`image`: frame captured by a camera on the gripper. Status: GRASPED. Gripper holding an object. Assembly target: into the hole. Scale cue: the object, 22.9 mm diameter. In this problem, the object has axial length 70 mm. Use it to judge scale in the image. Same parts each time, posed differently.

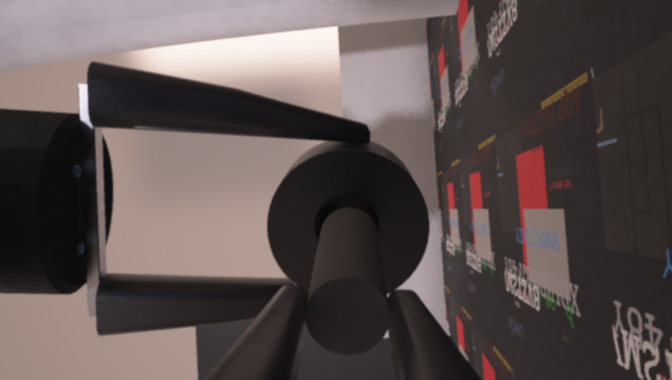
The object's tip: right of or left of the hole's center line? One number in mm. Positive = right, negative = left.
0.0
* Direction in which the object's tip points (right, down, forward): [0.03, -0.23, 0.97]

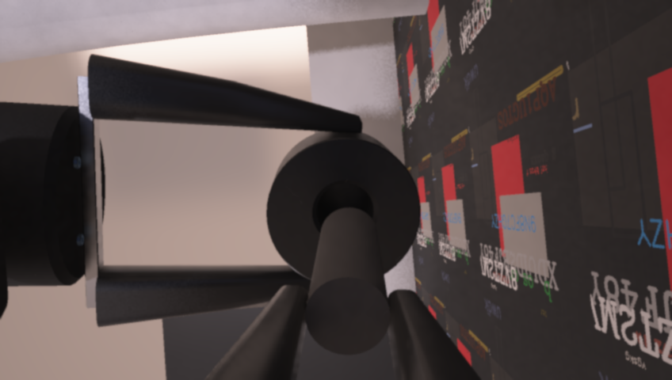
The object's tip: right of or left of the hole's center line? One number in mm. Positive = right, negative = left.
-0.7
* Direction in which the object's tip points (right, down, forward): [0.03, -0.23, 0.97]

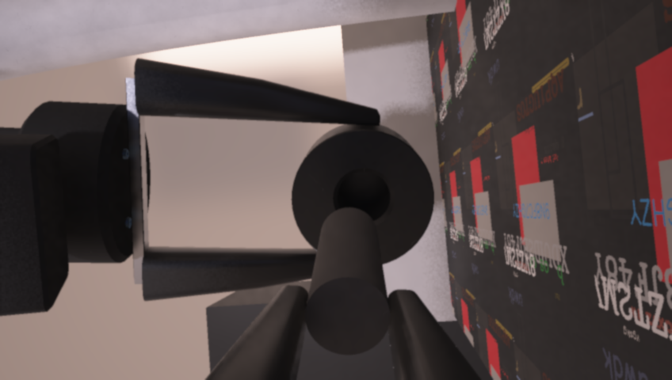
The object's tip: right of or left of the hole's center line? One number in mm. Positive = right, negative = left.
-6.8
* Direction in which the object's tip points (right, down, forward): [0.03, -0.23, 0.97]

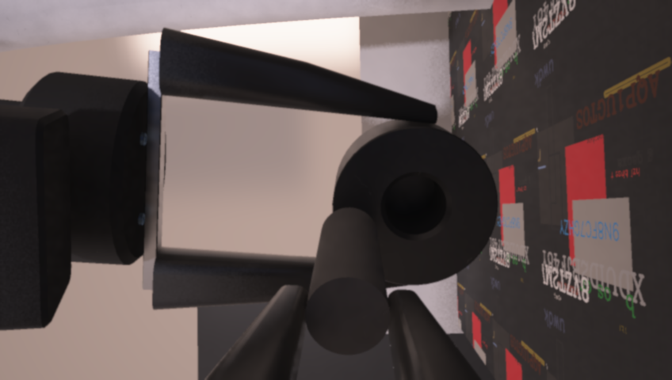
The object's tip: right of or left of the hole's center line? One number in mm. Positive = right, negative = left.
-29.5
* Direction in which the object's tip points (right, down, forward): [0.03, -0.23, 0.97]

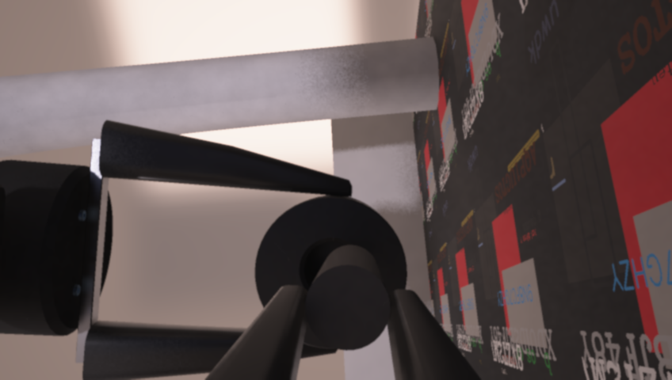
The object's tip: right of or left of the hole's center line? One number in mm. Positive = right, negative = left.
8.4
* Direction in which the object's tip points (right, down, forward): [0.04, 0.03, 1.00]

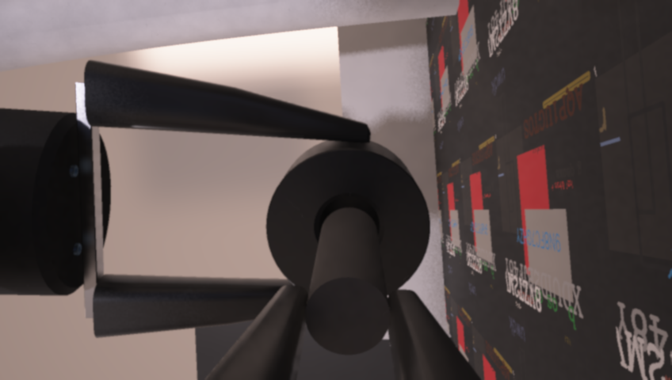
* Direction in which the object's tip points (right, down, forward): [0.03, -0.23, 0.97]

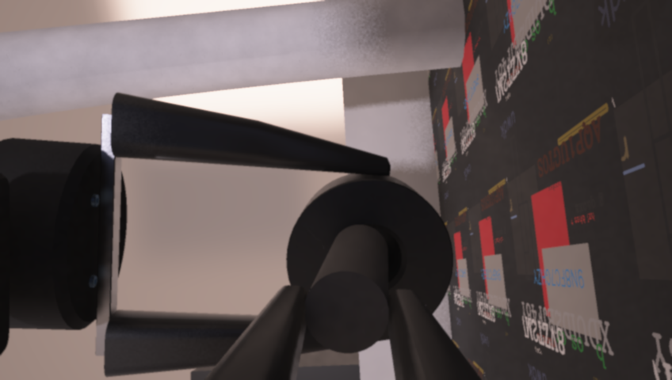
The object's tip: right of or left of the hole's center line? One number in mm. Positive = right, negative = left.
-4.7
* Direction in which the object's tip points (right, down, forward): [0.10, -0.11, 0.99]

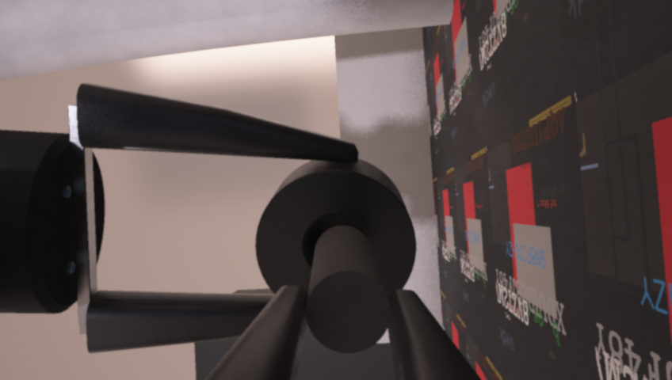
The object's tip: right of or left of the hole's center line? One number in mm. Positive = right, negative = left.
2.7
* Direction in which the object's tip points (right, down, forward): [-0.01, -0.10, 0.99]
